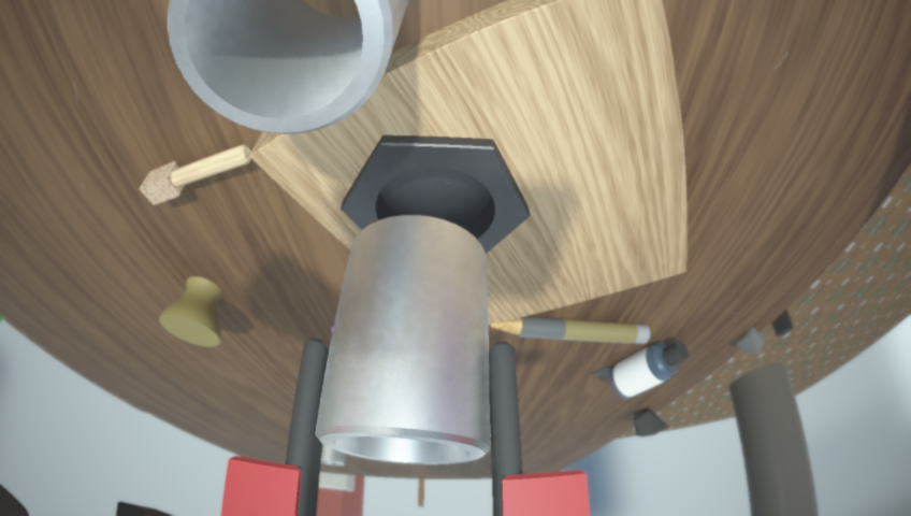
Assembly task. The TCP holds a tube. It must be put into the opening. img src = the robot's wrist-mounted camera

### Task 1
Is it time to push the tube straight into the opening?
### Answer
No. Move the tube 3.9 mm to the right and 3.2 mm away from the viewer. Then slide it straight in.
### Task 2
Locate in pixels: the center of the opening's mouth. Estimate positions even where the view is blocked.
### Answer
(435, 212)
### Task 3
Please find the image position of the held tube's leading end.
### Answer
(417, 262)
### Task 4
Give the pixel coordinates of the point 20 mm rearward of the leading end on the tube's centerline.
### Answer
(411, 334)
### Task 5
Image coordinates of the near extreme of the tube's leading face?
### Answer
(419, 215)
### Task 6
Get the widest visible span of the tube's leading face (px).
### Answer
136
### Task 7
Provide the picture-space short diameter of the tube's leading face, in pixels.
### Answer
82
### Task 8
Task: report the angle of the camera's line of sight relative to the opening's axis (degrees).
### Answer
47
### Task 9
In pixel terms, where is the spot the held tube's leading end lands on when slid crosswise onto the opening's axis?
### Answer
(433, 270)
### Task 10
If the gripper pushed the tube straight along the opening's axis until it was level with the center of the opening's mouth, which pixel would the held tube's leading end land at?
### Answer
(422, 204)
